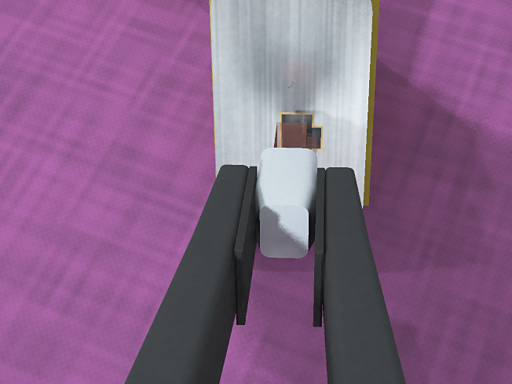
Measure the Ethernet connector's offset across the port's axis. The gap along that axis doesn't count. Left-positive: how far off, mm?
0.9 mm
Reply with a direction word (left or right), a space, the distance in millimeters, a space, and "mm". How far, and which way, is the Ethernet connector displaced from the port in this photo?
left 0.9 mm
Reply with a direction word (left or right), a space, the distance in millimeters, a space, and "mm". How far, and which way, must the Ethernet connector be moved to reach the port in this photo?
right 0.9 mm
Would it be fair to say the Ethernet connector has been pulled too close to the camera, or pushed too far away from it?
pulled
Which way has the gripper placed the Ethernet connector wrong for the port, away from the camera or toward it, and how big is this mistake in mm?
Toward the camera, 3.9 mm.
